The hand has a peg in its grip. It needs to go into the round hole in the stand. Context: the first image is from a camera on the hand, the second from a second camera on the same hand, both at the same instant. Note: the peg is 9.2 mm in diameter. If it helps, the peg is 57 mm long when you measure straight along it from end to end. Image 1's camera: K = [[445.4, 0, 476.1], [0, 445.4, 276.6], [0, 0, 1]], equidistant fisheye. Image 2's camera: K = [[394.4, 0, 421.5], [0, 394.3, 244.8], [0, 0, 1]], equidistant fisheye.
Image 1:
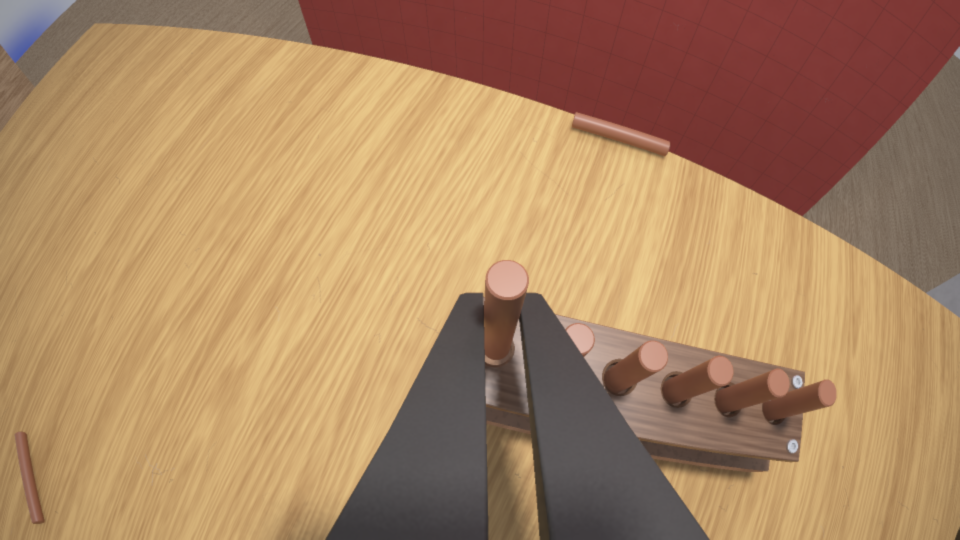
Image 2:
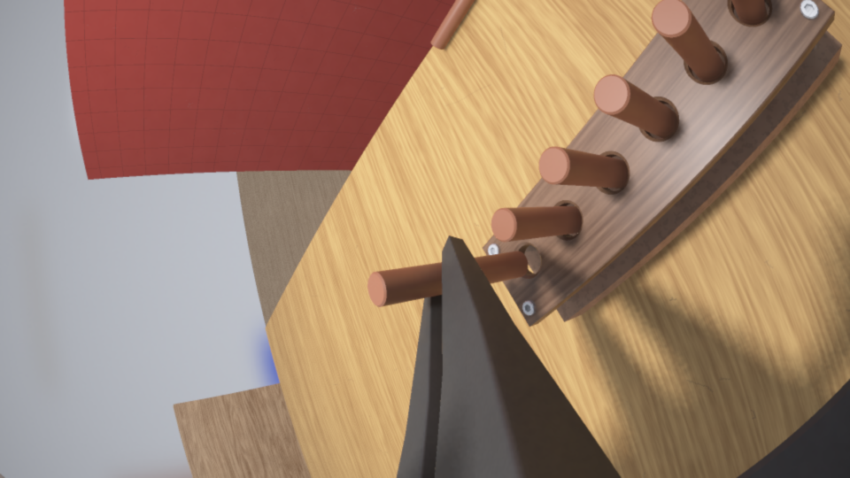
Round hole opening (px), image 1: [495, 348]
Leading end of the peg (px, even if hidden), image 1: [496, 346]
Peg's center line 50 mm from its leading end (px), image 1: [505, 291]
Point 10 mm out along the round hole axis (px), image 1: [496, 340]
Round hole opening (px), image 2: [526, 260]
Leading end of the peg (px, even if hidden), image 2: [518, 264]
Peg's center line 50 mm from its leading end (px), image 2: [398, 285]
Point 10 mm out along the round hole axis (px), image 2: [508, 263]
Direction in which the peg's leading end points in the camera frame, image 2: [0.80, -0.09, 0.60]
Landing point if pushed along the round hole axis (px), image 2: [528, 262]
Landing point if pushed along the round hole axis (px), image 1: [495, 350]
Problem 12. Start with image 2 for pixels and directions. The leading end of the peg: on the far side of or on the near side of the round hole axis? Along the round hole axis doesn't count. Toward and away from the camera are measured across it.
Near side
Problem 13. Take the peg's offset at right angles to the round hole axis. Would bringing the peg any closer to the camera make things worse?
Yes
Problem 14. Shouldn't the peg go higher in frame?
Yes
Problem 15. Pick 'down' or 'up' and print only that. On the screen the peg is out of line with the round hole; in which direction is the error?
down
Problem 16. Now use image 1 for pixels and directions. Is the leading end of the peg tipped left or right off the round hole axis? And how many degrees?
0.0°
